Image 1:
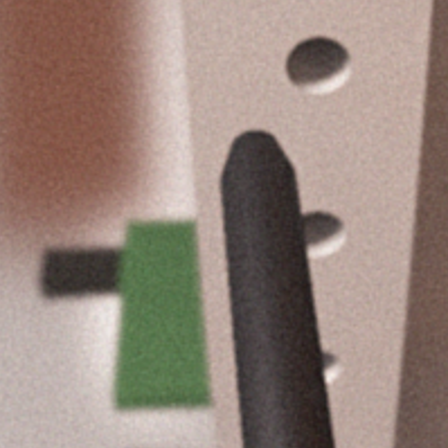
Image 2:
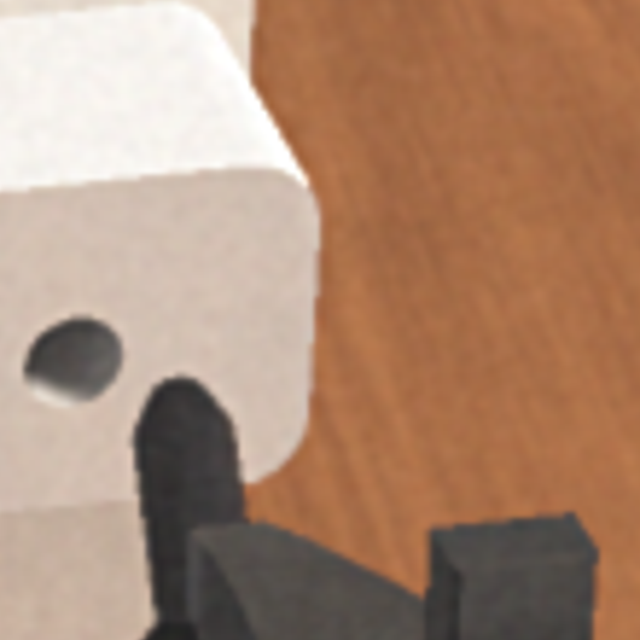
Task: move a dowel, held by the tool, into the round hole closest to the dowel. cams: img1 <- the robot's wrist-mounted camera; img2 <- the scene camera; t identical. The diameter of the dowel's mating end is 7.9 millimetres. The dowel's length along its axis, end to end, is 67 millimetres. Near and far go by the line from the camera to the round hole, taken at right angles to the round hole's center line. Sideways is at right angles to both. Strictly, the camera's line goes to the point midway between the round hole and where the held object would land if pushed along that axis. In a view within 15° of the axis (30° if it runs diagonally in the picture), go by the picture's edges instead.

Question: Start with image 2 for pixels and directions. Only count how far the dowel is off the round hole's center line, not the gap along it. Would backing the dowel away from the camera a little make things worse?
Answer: No

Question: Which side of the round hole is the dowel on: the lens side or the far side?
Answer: the lens side

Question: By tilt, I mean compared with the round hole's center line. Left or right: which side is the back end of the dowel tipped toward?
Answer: Left

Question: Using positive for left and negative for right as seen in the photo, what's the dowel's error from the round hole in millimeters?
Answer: -5.7 mm
